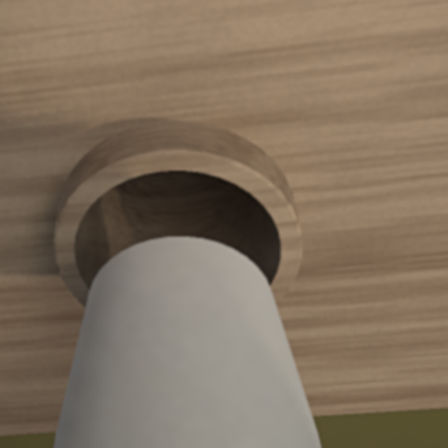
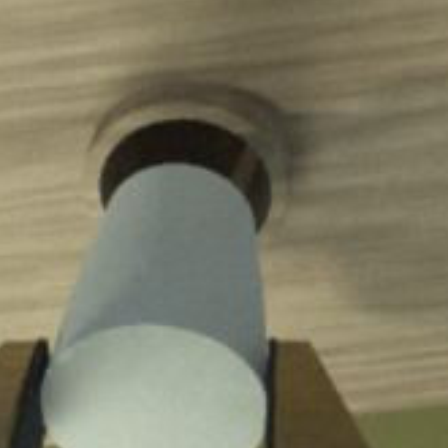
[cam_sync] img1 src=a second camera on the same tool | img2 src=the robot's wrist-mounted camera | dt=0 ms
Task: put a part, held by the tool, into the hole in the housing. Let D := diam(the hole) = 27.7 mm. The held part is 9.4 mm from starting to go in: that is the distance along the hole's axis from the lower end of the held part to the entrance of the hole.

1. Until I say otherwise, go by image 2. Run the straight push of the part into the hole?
Yes. It's lined up and straight, so push it straight in.
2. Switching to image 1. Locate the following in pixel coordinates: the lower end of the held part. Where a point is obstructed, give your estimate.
(180, 308)
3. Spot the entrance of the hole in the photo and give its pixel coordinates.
(176, 253)
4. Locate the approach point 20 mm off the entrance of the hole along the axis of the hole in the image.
(181, 378)
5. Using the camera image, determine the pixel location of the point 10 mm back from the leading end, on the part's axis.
(182, 375)
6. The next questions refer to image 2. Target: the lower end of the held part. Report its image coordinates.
(180, 226)
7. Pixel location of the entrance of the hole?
(185, 193)
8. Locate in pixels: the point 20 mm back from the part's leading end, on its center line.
(168, 310)
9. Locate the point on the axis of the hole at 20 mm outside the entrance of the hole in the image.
(175, 270)
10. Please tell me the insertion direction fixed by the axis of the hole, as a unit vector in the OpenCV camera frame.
[0.00, -0.59, 0.81]
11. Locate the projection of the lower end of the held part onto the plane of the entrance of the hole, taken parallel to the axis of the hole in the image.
(185, 192)
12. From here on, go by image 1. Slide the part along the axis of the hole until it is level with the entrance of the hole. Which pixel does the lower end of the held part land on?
(177, 254)
